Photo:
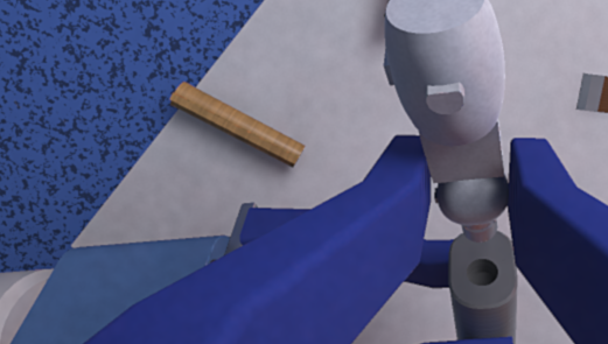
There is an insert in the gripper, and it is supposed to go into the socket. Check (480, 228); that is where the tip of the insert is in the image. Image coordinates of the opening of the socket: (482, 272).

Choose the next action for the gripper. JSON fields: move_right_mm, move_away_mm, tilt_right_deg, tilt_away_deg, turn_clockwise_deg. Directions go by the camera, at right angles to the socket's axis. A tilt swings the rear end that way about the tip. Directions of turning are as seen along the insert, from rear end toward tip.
{"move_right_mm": -0.1, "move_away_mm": 2.4, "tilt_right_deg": 5, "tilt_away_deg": 3, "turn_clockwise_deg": 0}
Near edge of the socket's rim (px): (483, 285)
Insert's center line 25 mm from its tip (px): (467, 163)
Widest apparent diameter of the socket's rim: 32 px
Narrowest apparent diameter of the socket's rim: 27 px
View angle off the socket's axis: 32°
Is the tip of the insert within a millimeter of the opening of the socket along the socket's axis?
No
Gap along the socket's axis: 24.1 mm
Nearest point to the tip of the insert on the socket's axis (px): (479, 220)
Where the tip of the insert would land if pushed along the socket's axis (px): (483, 279)
